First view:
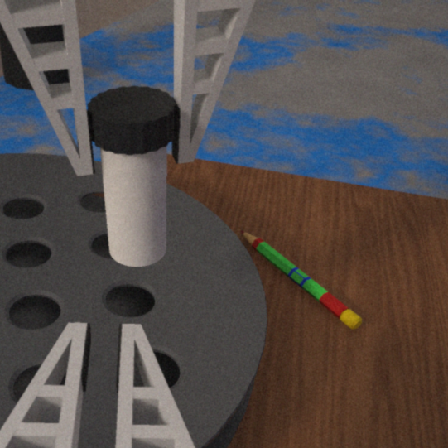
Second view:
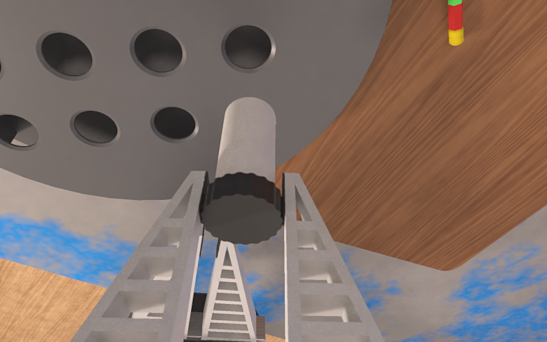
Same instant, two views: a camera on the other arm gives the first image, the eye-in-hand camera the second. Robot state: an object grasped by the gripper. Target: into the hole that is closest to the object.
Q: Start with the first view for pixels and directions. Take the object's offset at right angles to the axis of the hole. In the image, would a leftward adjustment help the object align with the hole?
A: Yes
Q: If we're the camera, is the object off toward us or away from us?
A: toward us
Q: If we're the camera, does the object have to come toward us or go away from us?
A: away from us
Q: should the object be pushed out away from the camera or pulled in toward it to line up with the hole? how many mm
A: pushed out away from the camera, 13 mm
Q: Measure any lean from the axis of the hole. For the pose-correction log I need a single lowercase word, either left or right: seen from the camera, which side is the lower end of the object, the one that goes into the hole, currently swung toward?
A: right
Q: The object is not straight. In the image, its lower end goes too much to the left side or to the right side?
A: right
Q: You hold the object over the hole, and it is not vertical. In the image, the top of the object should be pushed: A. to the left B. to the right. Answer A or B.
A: B
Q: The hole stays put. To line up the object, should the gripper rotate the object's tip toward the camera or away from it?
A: Rotate the tip 2° toward the camera.
